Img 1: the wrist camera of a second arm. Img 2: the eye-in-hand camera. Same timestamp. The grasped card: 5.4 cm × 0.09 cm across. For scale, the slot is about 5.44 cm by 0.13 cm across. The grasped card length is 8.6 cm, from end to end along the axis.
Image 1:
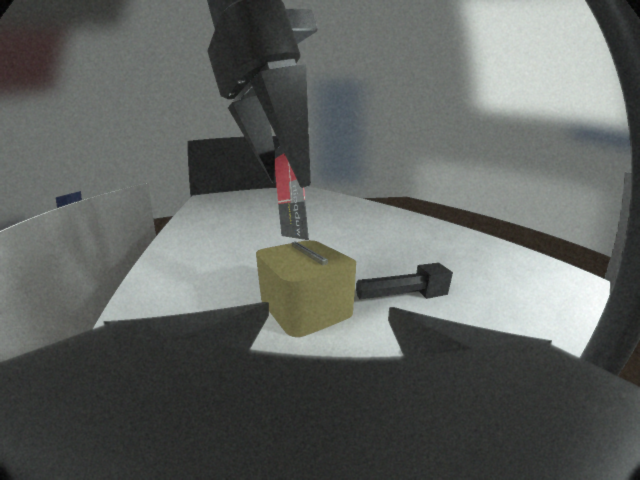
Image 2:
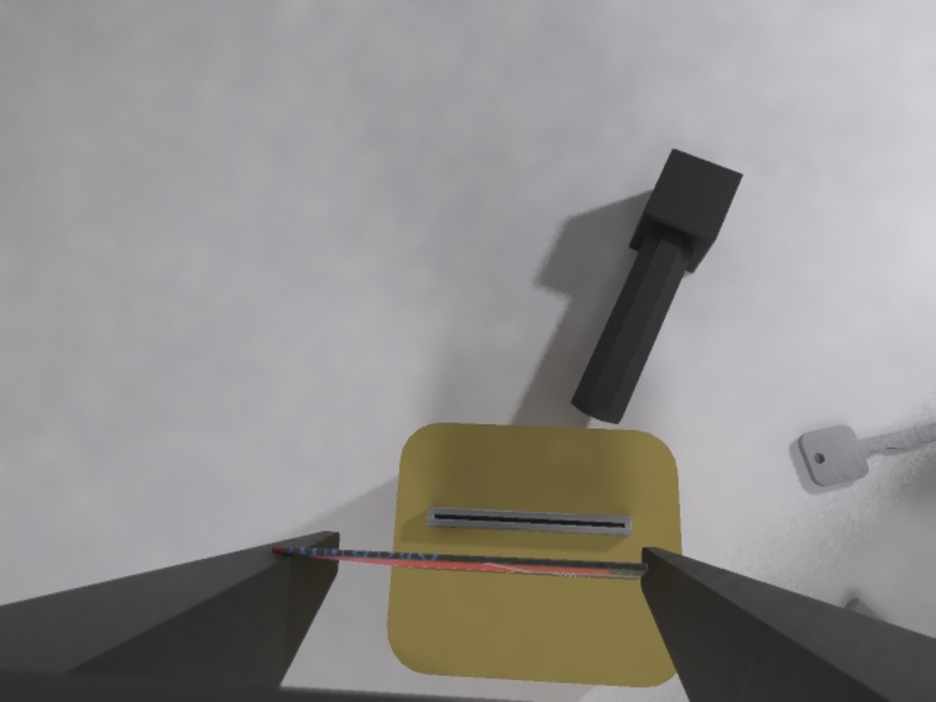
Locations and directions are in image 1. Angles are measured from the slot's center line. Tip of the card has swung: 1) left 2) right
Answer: 2
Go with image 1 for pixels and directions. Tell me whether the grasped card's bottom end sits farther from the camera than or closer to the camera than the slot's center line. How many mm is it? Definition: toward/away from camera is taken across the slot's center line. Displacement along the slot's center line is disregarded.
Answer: closer, 6 mm
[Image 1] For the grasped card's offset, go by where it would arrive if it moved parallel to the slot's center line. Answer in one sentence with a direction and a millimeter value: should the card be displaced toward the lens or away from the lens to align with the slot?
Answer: It should be displaced 6 mm away from the lens.
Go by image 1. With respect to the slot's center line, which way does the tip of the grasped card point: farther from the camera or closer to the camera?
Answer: closer
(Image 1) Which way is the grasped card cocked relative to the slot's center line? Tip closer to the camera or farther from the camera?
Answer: closer
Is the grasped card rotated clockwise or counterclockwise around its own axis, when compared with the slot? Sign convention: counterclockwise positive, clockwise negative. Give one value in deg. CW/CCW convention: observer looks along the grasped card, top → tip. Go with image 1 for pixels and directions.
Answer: 0
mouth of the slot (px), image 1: (307, 249)
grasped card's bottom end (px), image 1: (293, 237)
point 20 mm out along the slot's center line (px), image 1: (307, 229)
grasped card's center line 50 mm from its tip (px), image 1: (288, 181)
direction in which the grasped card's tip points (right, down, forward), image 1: [0.09, 0.99, 0.14]
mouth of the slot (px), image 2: (528, 520)
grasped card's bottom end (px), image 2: (529, 572)
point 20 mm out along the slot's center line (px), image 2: (532, 515)
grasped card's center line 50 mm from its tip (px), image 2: (494, 566)
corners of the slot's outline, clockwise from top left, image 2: (437, 514), (621, 522), (621, 527), (437, 518)
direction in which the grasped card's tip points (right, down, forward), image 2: [0.22, 0.33, 0.92]
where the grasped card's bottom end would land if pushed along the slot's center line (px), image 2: (526, 572)
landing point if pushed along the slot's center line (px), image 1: (294, 252)
